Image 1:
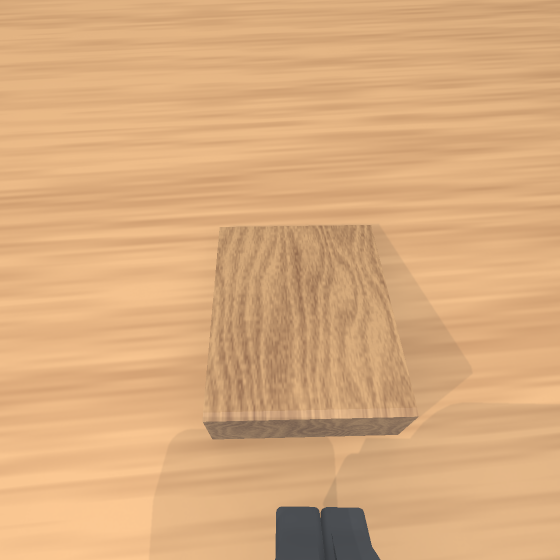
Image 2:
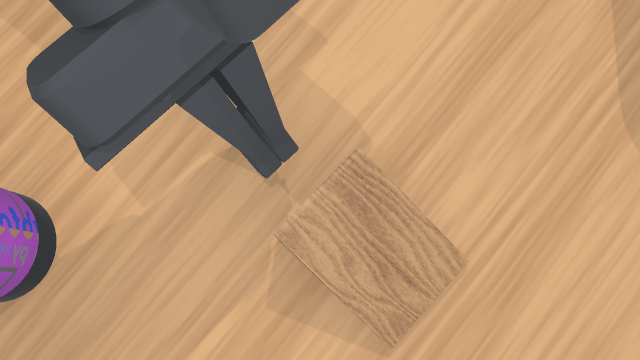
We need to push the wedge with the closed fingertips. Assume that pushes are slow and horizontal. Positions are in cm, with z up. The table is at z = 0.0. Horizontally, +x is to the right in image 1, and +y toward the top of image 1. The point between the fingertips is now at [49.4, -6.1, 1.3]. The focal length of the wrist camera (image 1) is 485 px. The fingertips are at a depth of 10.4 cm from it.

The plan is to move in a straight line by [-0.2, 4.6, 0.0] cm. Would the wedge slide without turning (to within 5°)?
Yes

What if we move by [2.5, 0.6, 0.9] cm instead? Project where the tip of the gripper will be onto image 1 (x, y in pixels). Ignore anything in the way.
[445, 488]
